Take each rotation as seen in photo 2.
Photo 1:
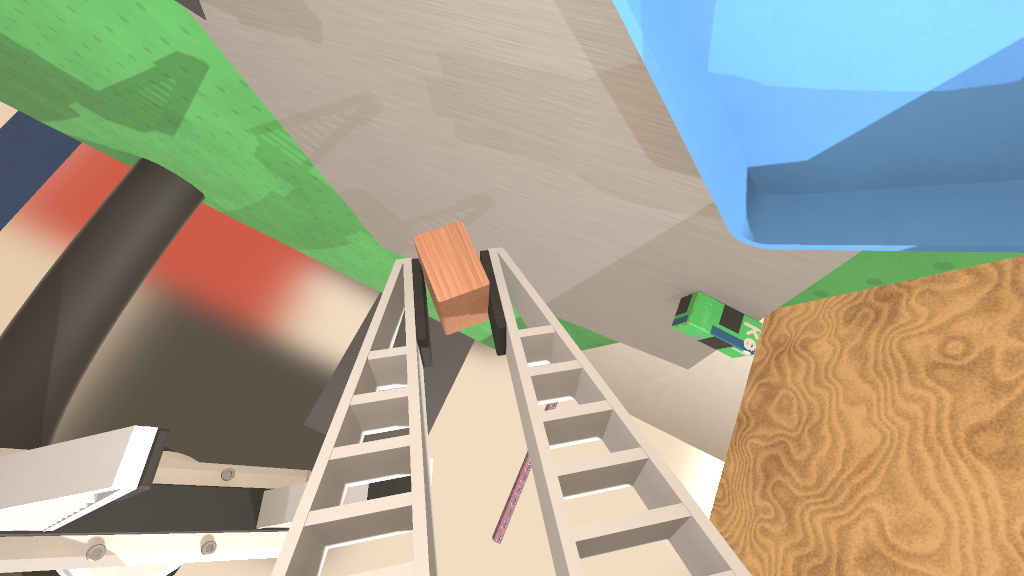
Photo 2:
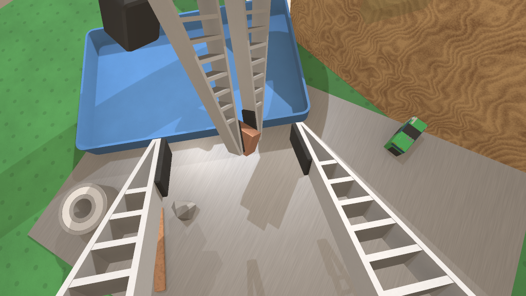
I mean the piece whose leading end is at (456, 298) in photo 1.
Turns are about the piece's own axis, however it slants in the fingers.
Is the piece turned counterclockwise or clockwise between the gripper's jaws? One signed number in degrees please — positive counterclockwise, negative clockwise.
-13
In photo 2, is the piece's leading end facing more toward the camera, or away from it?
toward
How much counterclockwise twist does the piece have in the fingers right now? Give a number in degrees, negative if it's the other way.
-13
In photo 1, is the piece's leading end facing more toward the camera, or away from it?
away
